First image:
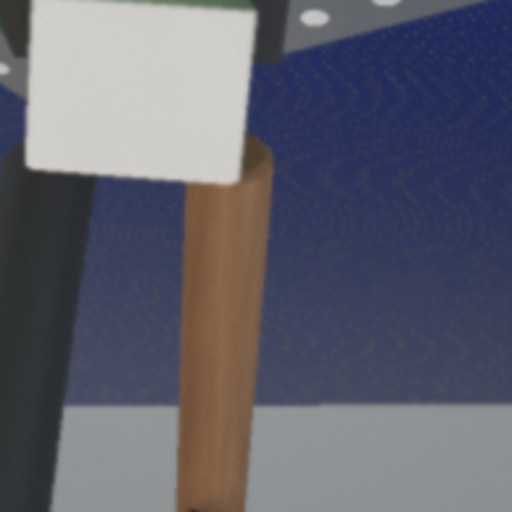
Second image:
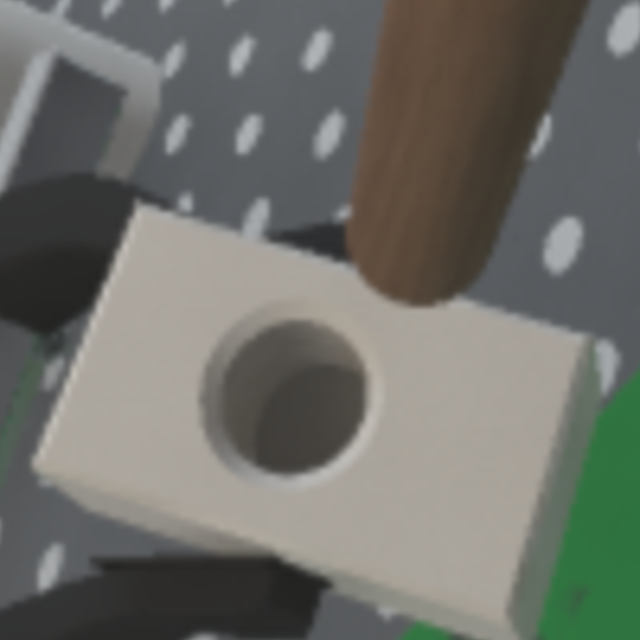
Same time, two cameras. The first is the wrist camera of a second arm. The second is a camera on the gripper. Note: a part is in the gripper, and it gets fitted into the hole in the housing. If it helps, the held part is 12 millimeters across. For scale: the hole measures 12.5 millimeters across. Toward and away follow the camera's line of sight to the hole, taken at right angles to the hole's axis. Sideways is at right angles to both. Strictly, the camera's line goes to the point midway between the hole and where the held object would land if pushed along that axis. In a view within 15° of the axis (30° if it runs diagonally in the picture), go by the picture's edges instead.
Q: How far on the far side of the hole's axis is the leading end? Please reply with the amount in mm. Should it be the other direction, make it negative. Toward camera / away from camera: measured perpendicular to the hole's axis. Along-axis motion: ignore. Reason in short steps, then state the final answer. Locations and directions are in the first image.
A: The first image: leading end at (230, 150), hole at (137, 112)
The second image: leading end at (419, 235), hole at (291, 392)
Let g be the gap along the axis, d the offset away from the first image's camera, and s the offset to the right in the first image
s ≈ 12.8 mm
In the first image it looks 4.2 mm out along the axis: 0.92 g - 0.38 d + 0.02 s = 4.2
In the second image it looks 3.3 mm out along the axis: 0.28 g - 0.76 d + 0.59 s = 3.3
Solving: g = 7.8 mm, d = 8.5 mm
Answer: 8.5
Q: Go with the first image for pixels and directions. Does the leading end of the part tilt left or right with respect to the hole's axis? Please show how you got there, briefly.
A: Leading end at (230, 150)
50 mm back along its center line: (215, 406)
If it were straight, that would be at (200, 454)
The difference has a component of 14.8 px right
At about 6.41 px/mm, that's 14.8 / 6.41 = 2.3 mm
Its back end leans asin(2.3 / 50) = 3° that way, so its leading end points left
Answer: Left
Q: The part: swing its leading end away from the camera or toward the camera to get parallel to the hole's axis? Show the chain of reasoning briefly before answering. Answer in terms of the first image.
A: Leading end at (230, 150)
50 mm back along its center line: (215, 406)
If it were straight, that would be at (200, 454)
The difference has a component of 44.8 px away from the camera
At about 4.72 px/mm, that's 44.8 / 4.72 = 9.5 mm
Its back end leans asin(9.5 / 50) = 11° that way, so its leading end points toward the camera
Answer: Away
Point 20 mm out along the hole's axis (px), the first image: (127, 251)
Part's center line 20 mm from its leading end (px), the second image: (441, 155)
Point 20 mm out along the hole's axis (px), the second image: (246, 329)
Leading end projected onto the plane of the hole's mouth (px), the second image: (429, 262)
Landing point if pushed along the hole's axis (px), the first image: (235, 98)
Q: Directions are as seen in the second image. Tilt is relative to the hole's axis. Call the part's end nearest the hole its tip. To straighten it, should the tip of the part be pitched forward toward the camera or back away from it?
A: The tip should be pitched forward toward the camera.
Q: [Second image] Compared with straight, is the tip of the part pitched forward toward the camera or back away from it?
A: The tip is pitched back away from the camera.
